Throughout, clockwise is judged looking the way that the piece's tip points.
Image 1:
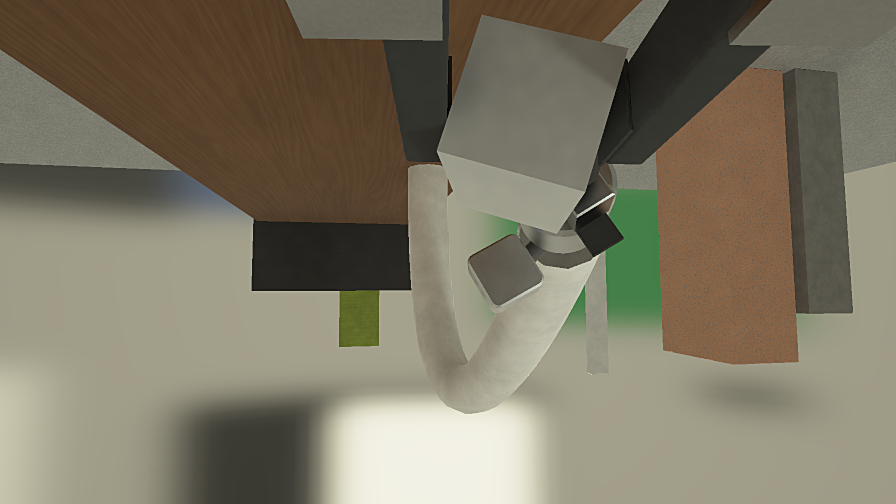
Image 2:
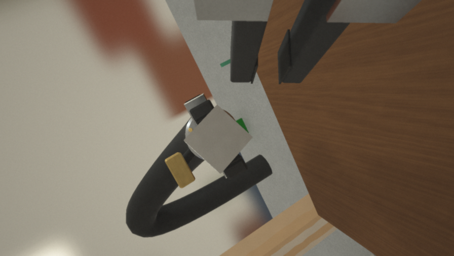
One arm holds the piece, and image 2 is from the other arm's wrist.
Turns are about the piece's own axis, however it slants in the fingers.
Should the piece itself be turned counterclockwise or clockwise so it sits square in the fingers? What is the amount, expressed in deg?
17 deg counterclockwise
